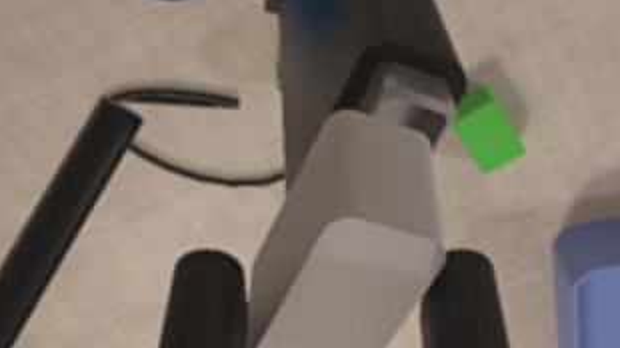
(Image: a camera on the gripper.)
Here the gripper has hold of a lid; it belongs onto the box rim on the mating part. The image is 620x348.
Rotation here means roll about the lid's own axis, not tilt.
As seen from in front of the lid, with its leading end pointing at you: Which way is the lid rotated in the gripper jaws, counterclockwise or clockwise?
counterclockwise
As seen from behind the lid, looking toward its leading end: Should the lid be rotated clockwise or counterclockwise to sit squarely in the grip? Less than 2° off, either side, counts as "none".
counterclockwise
